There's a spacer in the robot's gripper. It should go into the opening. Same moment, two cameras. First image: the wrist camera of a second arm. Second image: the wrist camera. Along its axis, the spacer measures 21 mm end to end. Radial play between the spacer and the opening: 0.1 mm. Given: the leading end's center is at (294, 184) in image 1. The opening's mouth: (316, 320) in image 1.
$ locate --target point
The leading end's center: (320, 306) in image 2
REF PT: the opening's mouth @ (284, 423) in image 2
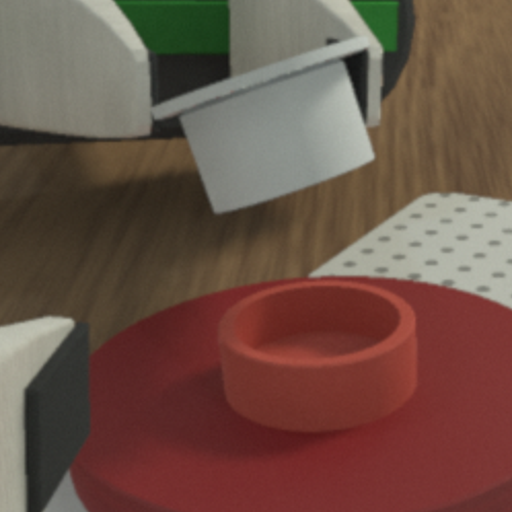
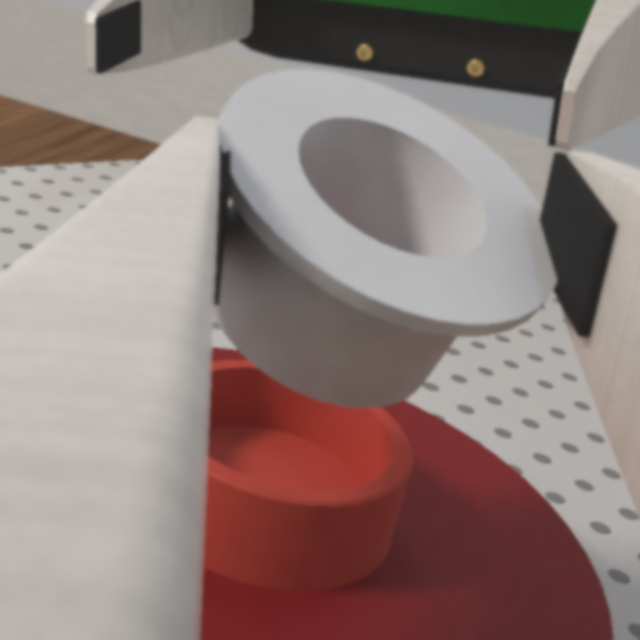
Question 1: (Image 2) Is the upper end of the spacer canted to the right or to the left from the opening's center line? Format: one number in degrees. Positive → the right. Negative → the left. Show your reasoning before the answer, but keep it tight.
Leading end at (320, 306)
20 mm back along its center line: (389, 189)
If it were straight, that would be at (356, 156)
The difference has a component of 39.4 px to the right
At about 8.55 px/mm, that's 39.4 / 8.55 = 4.6 mm
Its upper end leans asin(4.6 / 20) = 13° that way, so its leading end points to the left
Final answer: 13
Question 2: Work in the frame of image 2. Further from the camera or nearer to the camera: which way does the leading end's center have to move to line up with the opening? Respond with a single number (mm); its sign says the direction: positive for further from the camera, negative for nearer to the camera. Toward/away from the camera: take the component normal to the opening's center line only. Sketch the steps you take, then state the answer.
Image 2: leading end at (320, 306), opening at (284, 423)
Image 1: leading end at (294, 184), opening at (316, 320)
Let g be the gap along the axis, d the offset away from image 2's camera, and s the offset to the right in image 2
s ≈ 1.0 mm
In image 2 it looks 15.0 mm out along the axis: 0.87 g + 0.48 d = 15.0
In image 1 it looks 25.5 mm out along the axis: 0.9 g - 0.43 d - 0.06 s = 25.5
Solving: g = 23.2 mm, d = -10.8 mm
Final answer: 10.8
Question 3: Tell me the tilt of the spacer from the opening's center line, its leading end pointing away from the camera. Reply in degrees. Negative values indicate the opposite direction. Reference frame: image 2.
17
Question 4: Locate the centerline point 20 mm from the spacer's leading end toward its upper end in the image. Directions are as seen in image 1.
(257, 78)
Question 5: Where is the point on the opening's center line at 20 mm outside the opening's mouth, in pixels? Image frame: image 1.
(310, 220)
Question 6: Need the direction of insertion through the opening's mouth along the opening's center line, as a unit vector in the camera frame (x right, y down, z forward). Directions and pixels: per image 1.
[0.03, 0.87, 0.50]
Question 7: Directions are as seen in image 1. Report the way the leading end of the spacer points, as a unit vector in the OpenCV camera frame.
[0.31, 0.91, 0.27]
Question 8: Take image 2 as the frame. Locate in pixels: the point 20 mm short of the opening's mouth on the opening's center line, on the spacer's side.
(314, 295)
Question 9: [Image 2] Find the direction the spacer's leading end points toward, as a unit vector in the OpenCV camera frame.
[-0.36, 0.74, 0.57]
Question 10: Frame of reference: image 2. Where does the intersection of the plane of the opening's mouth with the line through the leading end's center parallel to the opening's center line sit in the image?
(281, 464)
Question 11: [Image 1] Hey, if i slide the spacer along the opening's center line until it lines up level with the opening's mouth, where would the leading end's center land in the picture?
(302, 297)
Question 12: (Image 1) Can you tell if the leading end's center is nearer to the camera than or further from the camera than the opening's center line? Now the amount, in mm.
further, 10.6 mm
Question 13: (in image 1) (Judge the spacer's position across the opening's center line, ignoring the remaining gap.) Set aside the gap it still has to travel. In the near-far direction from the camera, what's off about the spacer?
It's too far from the camera.
